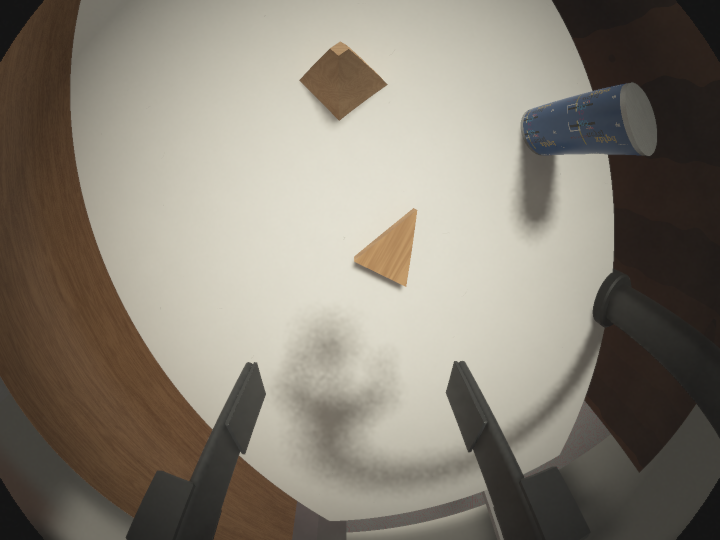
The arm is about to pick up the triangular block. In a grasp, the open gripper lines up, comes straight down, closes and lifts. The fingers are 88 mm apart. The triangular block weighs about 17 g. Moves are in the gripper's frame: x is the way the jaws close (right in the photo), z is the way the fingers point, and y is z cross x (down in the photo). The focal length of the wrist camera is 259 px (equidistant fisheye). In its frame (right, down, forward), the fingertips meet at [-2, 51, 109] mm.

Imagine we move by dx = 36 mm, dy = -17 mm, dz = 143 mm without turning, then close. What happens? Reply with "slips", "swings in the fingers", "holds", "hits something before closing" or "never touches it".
holds
